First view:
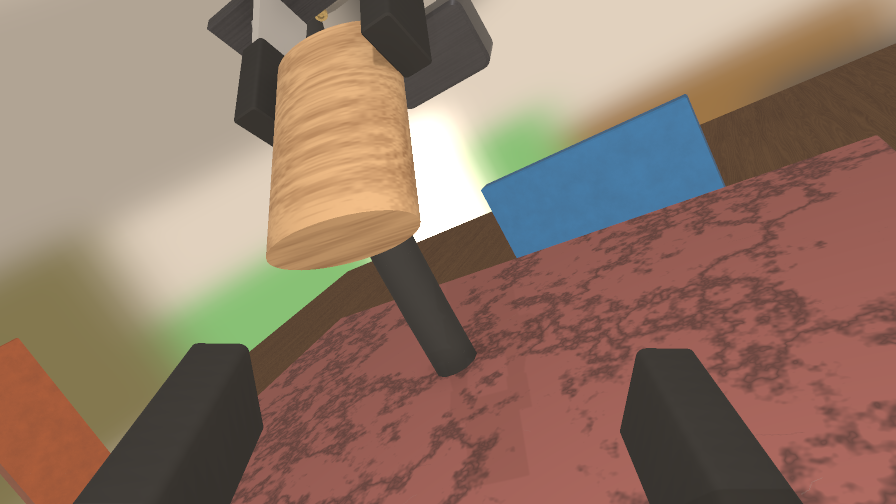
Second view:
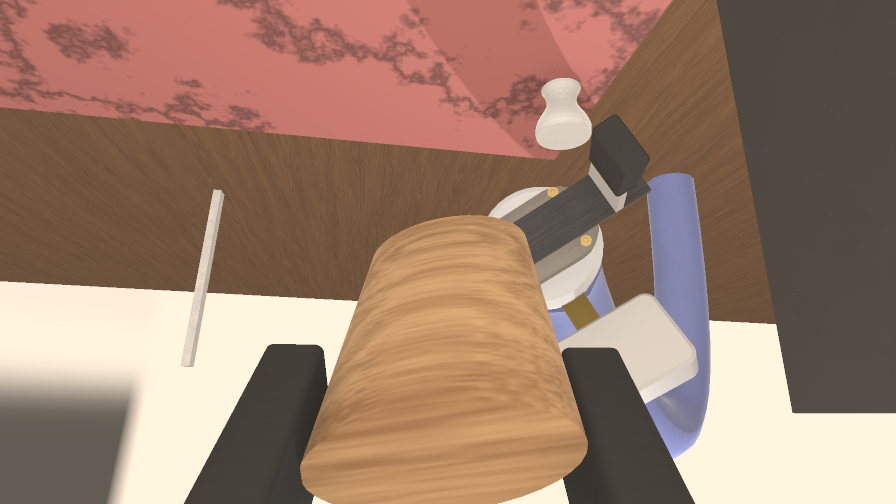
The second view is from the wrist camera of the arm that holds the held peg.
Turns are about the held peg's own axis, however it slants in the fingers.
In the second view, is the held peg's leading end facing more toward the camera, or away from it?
away
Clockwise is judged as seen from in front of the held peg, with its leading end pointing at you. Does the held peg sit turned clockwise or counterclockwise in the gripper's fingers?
clockwise
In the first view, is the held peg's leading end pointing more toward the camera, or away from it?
toward
